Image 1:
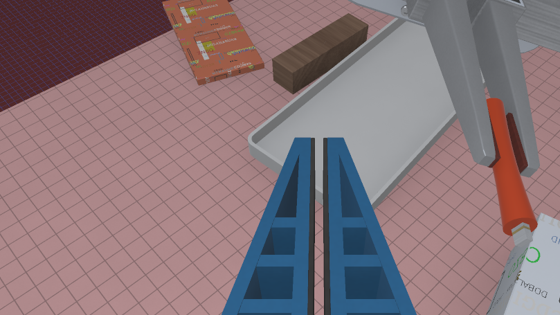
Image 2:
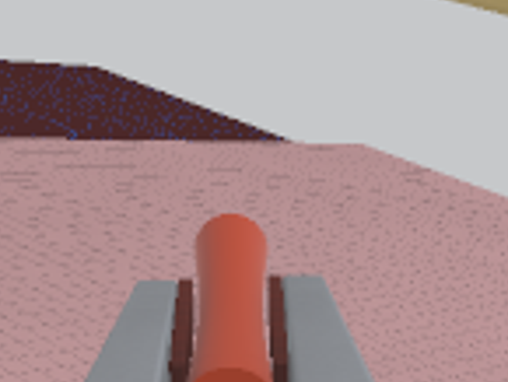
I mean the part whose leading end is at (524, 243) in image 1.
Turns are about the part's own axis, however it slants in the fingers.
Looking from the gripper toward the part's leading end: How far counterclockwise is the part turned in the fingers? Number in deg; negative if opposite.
9

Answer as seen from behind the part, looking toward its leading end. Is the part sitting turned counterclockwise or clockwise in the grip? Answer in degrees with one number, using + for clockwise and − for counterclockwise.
-9
